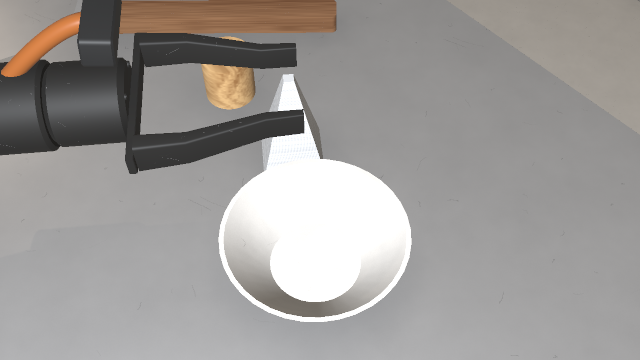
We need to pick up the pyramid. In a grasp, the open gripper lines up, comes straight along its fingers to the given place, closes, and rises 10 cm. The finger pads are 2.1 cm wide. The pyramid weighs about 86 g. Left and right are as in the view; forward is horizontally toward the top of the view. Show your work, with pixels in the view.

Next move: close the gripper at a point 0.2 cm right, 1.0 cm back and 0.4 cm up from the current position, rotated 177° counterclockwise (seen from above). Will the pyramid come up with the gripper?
Open fingertips: [301, 62] and [303, 124]
Their height above the table: 8.6 cm
Way in: clear.
Between the pads: nothing. They close 0.2 cm short of it.
Answer: No.
